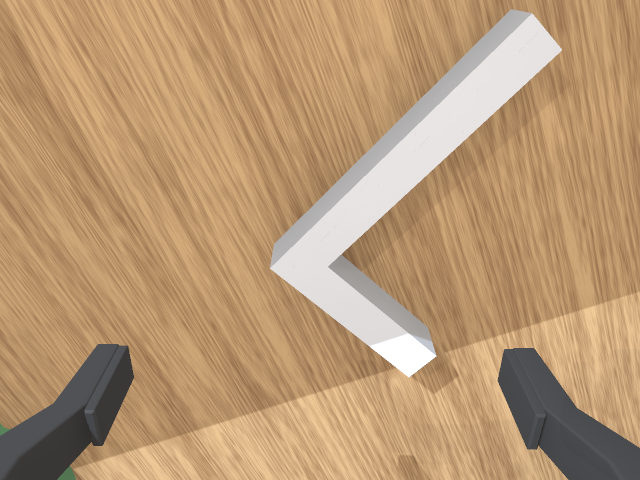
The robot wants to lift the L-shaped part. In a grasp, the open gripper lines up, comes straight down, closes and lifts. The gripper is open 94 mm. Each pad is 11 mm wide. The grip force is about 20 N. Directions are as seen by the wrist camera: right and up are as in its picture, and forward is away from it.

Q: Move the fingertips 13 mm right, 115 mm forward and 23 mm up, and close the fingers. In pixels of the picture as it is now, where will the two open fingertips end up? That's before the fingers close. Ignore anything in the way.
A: [246, 256] and [446, 258]

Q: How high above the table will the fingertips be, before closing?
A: 12 mm

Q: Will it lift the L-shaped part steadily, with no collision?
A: Yes

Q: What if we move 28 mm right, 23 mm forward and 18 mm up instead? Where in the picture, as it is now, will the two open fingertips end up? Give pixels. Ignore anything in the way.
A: [253, 283] and [568, 286]

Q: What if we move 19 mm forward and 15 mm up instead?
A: [154, 294] and [478, 298]
